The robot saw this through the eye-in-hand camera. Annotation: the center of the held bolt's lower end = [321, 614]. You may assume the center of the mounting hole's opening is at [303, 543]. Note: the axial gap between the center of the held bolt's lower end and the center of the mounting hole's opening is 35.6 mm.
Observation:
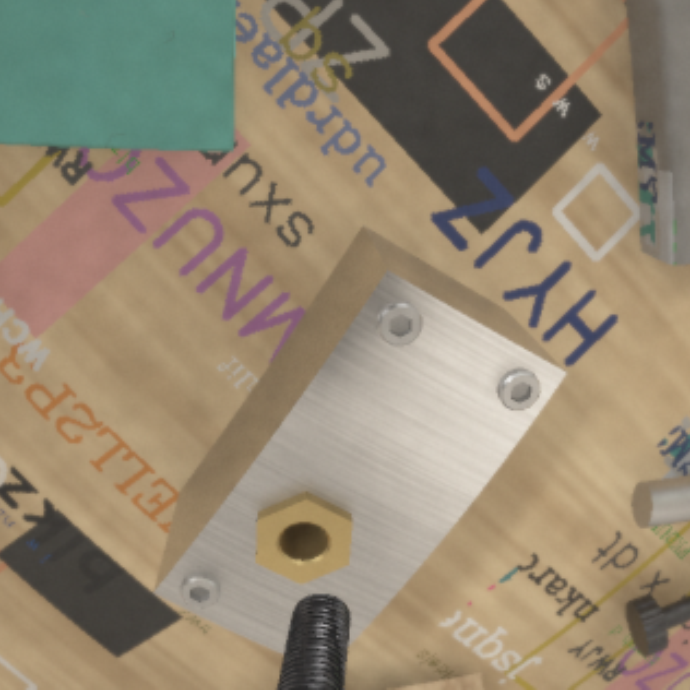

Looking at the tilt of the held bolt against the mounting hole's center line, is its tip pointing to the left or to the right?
Right
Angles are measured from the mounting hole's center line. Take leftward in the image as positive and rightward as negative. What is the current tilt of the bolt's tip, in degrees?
-6°
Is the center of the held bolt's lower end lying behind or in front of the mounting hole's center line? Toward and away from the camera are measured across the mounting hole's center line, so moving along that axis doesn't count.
In front
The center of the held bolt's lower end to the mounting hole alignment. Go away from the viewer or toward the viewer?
Away
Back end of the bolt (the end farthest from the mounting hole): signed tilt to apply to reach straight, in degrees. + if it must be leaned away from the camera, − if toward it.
5°
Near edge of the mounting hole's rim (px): [302, 524]
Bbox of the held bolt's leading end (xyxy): [293, 592, 350, 636]
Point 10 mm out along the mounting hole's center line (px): [305, 581]
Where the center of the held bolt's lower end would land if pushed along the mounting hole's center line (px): [310, 463]
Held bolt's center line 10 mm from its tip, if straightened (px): [326, 676]
